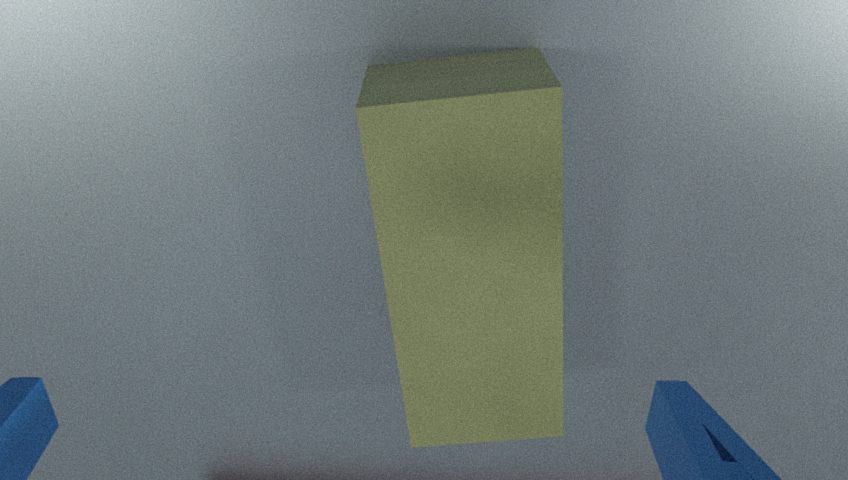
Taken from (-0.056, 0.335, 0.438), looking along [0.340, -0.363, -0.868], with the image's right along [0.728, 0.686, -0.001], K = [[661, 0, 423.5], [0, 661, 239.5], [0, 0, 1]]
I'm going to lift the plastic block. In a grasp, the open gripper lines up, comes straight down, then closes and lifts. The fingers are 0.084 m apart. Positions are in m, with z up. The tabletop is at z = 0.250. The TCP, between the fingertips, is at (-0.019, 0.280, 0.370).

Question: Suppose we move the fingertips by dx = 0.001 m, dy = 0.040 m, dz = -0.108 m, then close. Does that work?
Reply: No

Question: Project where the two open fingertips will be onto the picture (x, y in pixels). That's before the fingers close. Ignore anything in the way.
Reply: (331, 24) and (655, 26)

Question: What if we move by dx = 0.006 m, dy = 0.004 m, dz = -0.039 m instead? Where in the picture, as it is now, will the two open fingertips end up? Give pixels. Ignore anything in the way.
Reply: (186, 262) and (625, 265)

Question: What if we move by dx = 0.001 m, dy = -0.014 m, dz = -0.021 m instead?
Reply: (74, 363) and (551, 365)

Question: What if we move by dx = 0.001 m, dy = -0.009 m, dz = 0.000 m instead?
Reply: (25, 441) and (604, 444)
